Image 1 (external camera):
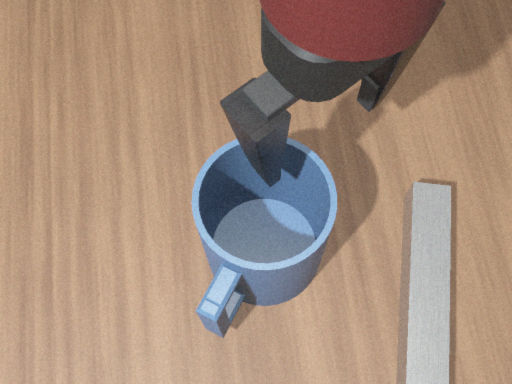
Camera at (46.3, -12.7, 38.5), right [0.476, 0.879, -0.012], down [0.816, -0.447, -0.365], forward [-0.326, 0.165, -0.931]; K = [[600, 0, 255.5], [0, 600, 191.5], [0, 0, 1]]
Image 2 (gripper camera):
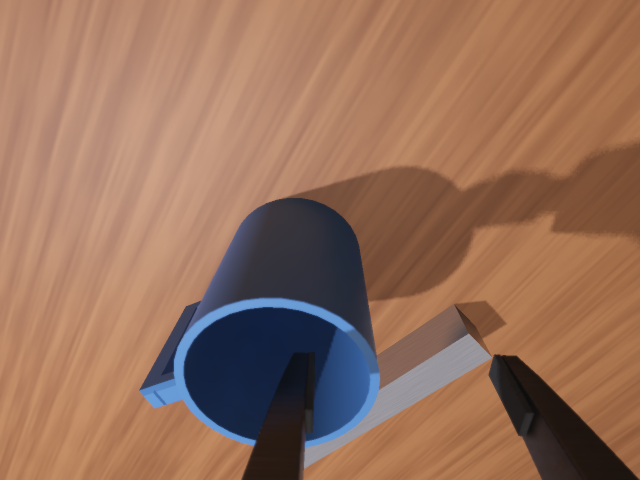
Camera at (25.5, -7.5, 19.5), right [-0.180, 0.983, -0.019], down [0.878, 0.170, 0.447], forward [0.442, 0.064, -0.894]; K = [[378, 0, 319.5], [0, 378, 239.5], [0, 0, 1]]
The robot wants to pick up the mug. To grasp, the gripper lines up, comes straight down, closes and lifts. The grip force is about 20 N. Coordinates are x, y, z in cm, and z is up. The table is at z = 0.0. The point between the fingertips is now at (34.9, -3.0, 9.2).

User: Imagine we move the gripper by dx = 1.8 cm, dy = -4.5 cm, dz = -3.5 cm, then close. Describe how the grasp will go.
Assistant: A finger hits the mug on the way in.

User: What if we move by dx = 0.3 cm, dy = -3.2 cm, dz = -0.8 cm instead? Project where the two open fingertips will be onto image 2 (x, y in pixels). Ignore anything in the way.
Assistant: (231, 339) and (398, 341)
